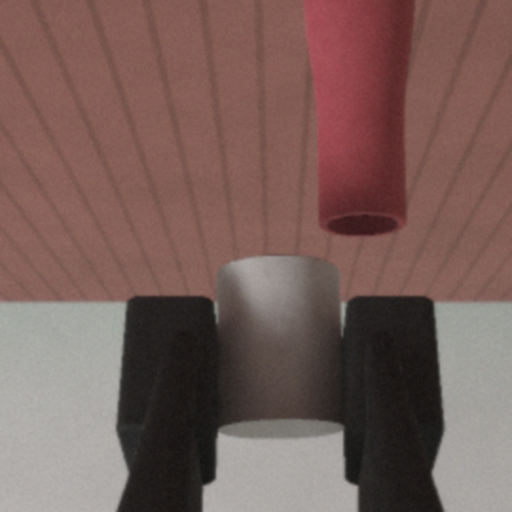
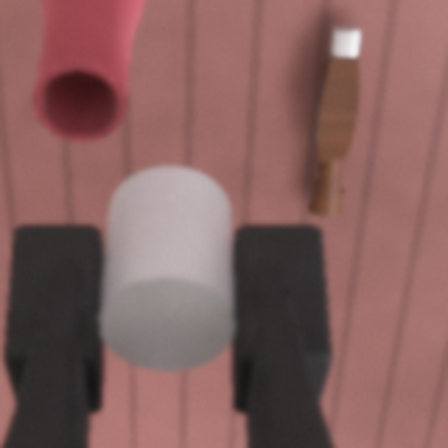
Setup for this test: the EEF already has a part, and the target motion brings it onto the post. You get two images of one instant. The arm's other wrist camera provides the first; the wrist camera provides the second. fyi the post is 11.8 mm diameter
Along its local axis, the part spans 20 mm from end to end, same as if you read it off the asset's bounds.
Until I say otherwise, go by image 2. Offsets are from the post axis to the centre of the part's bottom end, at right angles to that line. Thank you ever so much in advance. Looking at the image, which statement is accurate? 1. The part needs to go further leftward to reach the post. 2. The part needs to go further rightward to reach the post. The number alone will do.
1
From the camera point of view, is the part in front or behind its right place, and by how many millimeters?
Behind, 9.4 mm
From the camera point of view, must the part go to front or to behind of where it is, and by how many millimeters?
To front, 9.4 mm
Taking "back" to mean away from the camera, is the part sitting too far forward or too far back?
too far back
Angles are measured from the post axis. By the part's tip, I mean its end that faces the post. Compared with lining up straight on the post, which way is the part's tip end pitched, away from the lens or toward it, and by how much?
Toward the lens, 3°
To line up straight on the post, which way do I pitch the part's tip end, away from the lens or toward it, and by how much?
Away from the lens, 3°
